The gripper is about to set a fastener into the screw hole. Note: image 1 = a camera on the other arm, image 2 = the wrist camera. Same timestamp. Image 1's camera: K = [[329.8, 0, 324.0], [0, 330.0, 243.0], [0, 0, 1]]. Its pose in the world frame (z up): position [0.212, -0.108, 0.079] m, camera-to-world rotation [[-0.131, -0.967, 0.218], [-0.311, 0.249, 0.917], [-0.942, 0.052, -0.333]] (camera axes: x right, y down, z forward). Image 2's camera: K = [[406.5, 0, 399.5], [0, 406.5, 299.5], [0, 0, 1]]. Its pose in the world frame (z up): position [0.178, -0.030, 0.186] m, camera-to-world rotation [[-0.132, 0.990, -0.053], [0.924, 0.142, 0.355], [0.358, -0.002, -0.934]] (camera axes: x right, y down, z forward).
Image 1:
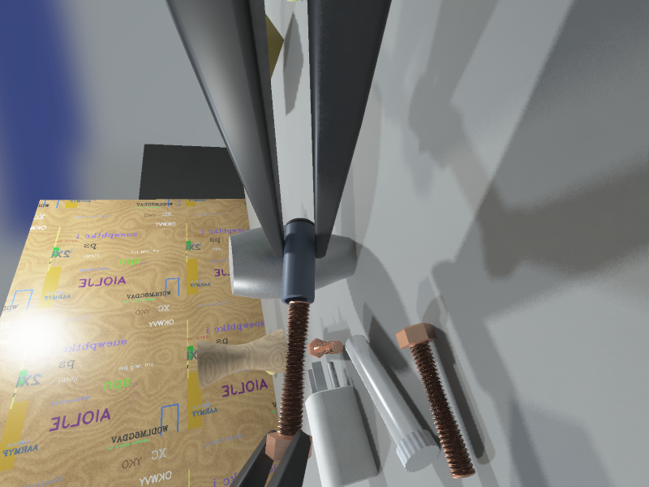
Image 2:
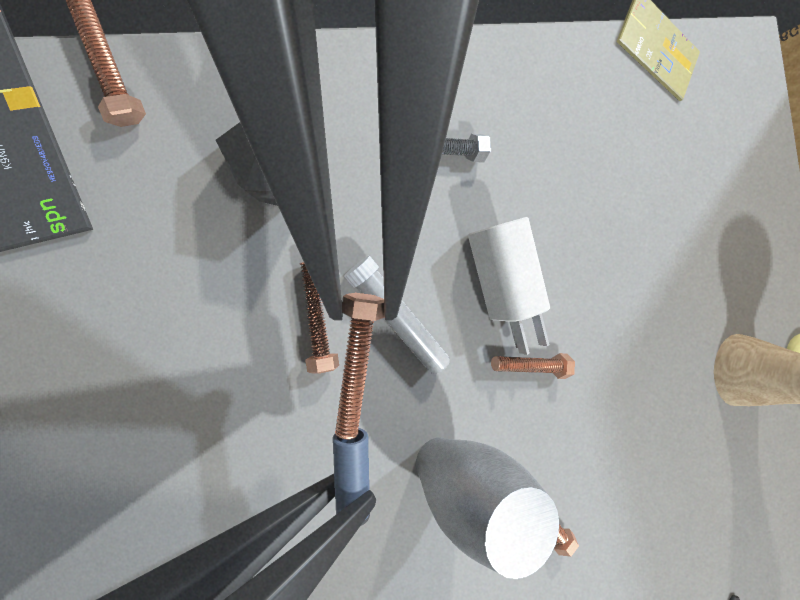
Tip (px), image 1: (299, 302)
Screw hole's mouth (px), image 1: (297, 301)
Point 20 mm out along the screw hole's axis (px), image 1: (295, 359)
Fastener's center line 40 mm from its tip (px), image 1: (290, 428)
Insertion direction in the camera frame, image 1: [0.00, -0.88, 0.48]
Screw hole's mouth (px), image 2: (350, 435)
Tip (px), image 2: (346, 433)
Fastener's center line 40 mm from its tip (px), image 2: (362, 320)
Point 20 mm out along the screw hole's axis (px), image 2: (348, 381)
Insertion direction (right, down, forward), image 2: [0.00, 0.98, 0.22]
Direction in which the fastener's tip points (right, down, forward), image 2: [-0.15, 0.98, 0.16]
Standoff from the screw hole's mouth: 0.7 mm
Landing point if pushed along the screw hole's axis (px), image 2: (346, 435)
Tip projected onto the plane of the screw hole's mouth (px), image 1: (299, 300)
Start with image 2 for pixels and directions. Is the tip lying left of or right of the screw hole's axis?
Left
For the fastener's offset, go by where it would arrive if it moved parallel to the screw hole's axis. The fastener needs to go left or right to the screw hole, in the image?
Right
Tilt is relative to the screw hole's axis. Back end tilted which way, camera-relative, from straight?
Away from the camera.
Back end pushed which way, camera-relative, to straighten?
Toward the camera.
